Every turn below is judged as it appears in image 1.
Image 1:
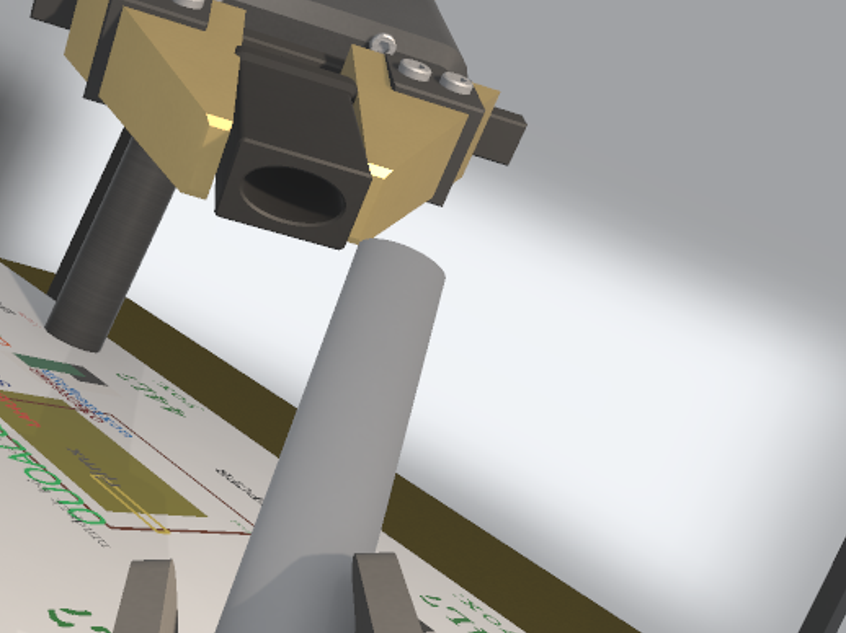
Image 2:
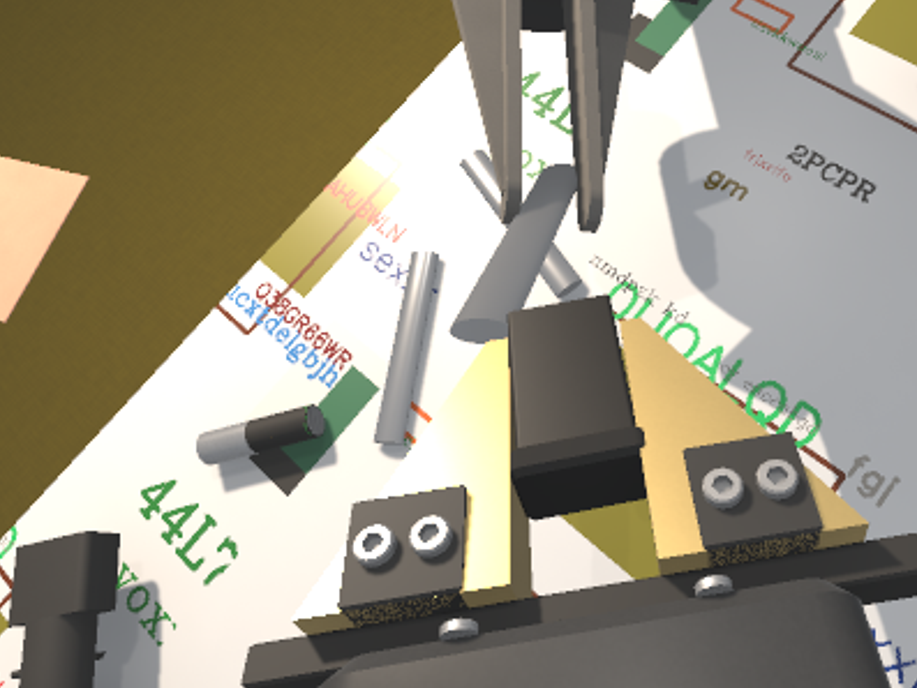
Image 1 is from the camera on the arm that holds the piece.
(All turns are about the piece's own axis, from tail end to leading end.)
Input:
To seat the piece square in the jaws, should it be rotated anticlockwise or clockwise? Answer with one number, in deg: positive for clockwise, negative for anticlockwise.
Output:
-18
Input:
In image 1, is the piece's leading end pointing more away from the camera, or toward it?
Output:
Away
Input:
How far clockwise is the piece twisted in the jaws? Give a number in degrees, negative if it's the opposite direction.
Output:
18
